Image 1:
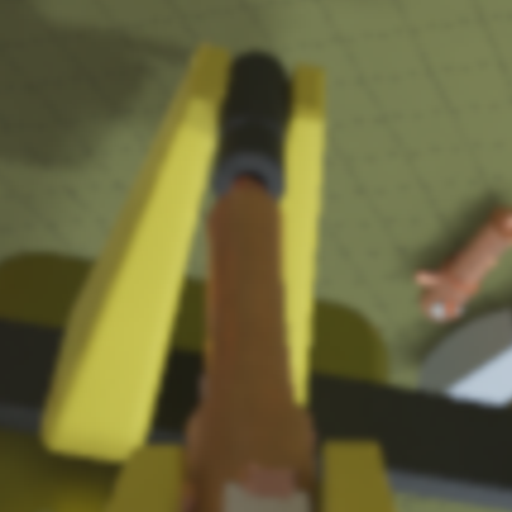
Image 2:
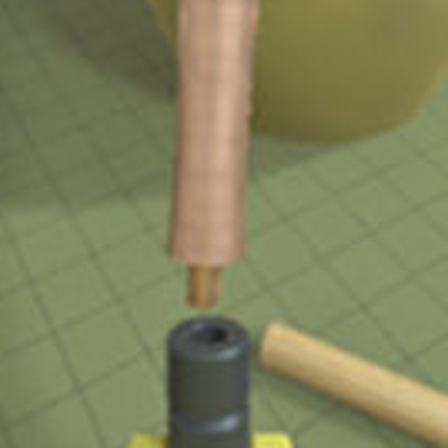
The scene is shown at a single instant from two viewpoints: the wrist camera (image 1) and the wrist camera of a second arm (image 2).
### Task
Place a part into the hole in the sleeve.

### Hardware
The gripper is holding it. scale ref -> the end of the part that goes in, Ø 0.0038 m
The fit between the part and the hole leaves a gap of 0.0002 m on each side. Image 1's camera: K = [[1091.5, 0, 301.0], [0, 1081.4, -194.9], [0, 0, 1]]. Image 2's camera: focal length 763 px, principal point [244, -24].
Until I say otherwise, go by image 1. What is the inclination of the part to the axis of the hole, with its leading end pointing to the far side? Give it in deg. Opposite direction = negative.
0
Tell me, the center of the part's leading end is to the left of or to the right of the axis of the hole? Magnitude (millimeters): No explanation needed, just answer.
left, 0.5 mm
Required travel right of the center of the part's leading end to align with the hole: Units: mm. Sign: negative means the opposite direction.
0.5
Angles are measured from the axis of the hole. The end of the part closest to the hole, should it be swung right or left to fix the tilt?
It should be swung right.
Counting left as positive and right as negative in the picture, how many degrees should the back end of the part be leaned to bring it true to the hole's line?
3°
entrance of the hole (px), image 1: [249, 186]
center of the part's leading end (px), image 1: [245, 190]
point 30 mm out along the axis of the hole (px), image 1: [237, 374]
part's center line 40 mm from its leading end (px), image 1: [251, 476]
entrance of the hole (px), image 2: [208, 333]
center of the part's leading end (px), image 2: [202, 301]
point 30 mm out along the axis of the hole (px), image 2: [207, 69]
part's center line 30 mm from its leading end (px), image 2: [216, 40]
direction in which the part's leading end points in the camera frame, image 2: [-0.05, 1.00, 0.03]
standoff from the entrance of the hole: 3.0 mm
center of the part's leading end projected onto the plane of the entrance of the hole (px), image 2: [202, 327]
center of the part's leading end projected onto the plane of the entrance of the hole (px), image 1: [246, 175]
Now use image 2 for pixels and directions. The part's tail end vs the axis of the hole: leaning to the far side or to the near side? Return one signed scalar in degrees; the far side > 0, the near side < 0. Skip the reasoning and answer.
1
